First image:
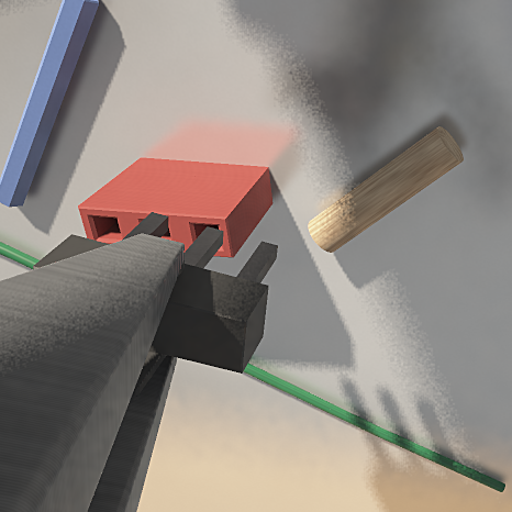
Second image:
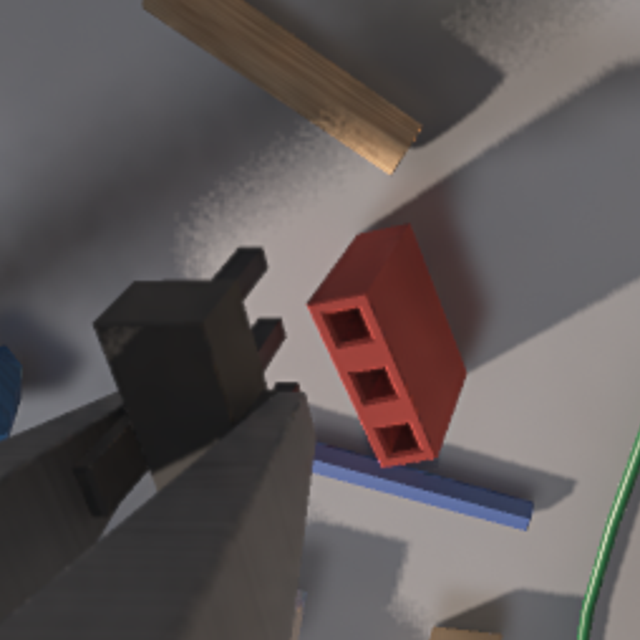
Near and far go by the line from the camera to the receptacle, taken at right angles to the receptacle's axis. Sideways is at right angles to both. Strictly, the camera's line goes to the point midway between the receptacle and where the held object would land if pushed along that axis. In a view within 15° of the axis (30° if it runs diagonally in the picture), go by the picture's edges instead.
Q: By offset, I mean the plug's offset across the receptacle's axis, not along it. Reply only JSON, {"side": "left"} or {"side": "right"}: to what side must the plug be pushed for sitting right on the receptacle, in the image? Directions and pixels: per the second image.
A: {"side": "right"}
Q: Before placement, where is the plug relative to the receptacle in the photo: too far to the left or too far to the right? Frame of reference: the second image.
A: It's too far to the left.
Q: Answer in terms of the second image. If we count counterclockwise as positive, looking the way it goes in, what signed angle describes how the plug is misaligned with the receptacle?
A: -12°
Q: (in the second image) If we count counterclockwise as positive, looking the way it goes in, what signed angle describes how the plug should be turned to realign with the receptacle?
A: 12°
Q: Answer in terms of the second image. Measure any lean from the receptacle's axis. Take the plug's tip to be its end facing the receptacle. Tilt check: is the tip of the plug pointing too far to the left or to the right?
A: left
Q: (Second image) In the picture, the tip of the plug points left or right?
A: left
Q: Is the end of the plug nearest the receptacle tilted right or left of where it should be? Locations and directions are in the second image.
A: left
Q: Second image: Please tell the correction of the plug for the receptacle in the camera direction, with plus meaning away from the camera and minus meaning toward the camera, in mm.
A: +8 mm
